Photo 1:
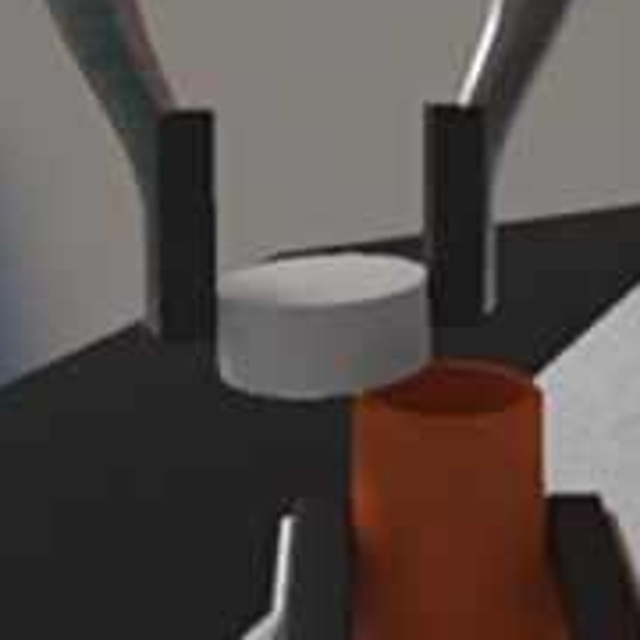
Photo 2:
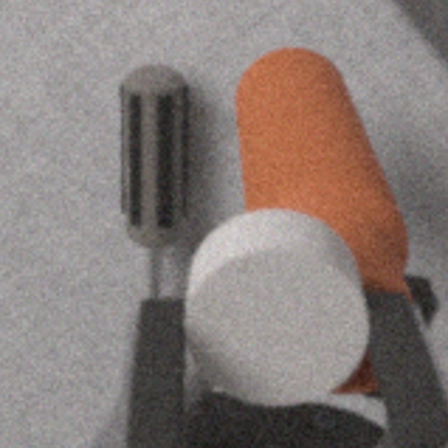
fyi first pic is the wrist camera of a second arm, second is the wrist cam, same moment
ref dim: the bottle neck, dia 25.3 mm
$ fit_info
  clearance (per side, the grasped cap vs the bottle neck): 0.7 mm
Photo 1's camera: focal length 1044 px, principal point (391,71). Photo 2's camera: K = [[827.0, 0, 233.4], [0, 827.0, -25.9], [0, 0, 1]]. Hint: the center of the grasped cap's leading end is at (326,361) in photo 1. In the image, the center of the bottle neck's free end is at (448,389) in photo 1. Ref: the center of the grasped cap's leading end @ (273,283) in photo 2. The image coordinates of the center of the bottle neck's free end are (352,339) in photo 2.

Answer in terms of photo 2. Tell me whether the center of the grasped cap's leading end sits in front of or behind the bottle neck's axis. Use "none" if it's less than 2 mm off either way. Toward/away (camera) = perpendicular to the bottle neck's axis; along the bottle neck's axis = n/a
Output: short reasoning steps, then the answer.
Photo 2: leading end at (273,283), bottle neck at (352,339)
Photo 1: leading end at (326,361), bottle neck at (448,389)
Let g be the gap along the axis, d the offset away from photo 2's camera, and s the offset to the right in photo 2
s ≈ -11.8 mm
In photo 2 it looks -11.6 mm out along the axis: 0.65 g + 0.76 d + 0.04 s = -11.6
In photo 1 it looks 3.6 mm out along the axis: 0.95 g - 0.29 d + 0.14 s = 3.6
Solving: g = 0.8 mm, d = -15.4 mm
Answer: In front

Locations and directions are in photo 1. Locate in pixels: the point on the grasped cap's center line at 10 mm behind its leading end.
(321,291)

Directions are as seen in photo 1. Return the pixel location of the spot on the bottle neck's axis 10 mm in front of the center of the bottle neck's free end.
(447,314)

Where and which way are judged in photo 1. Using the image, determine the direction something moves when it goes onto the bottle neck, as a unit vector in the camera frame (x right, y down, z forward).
[0.01, 1.00, 0.03]

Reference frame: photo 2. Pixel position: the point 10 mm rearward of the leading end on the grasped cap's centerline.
(275,321)

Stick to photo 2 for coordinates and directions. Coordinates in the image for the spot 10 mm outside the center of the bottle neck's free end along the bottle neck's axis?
(362,380)

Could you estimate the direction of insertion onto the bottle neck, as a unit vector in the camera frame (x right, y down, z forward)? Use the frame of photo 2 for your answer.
[-0.04, -0.27, 0.96]

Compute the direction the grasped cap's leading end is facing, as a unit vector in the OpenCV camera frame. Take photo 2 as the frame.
[0.01, -0.27, 0.96]

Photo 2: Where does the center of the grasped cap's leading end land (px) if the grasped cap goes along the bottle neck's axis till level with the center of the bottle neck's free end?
(273,280)

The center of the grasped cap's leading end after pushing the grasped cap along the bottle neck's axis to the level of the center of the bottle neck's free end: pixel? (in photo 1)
(326,367)

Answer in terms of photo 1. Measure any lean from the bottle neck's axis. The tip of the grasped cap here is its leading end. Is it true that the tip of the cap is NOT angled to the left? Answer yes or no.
yes

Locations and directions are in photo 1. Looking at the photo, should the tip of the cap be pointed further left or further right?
It should be pointed further left.
